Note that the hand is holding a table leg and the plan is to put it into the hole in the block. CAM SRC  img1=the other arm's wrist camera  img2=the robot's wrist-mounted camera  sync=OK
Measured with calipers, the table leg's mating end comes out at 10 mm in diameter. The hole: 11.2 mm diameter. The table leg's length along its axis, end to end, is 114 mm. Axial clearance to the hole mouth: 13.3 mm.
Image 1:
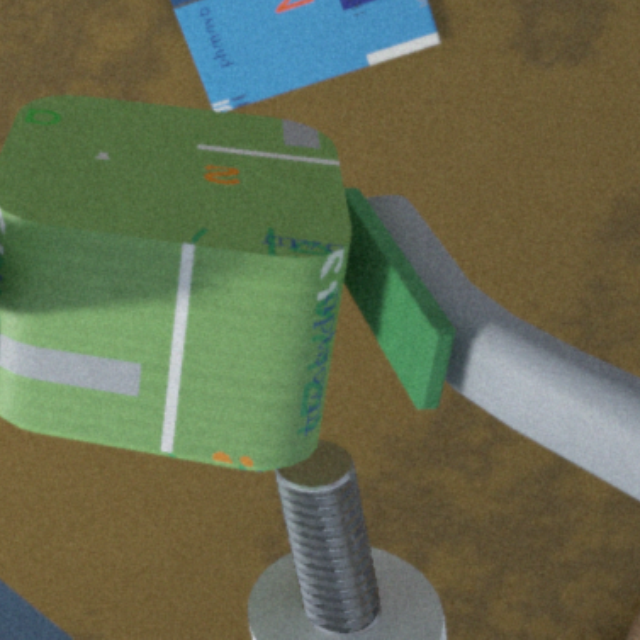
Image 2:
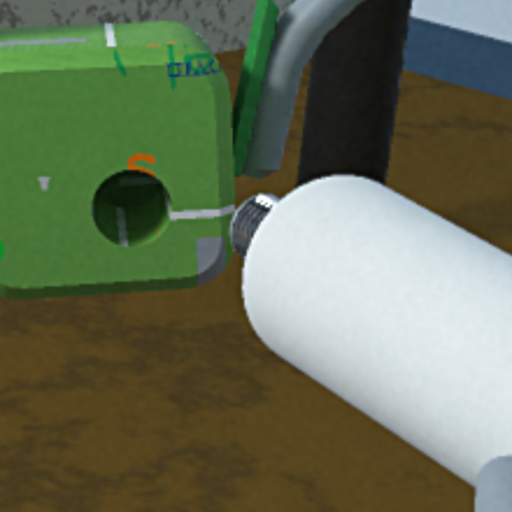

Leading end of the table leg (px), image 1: x=313, y=462
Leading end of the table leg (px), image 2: x=262, y=228
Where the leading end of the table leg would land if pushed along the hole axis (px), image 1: x=327, y=373
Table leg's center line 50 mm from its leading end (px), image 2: x=438, y=335
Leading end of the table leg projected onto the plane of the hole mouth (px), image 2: x=252, y=205
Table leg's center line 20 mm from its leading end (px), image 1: x=338, y=589
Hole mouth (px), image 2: x=131, y=208
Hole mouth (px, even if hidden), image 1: x=185, y=353

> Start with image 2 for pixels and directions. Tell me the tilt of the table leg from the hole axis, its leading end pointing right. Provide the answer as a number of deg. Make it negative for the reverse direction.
-16

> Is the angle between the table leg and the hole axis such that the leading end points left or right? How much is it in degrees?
Left, 16 degrees

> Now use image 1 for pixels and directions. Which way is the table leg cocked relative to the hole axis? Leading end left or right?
Left
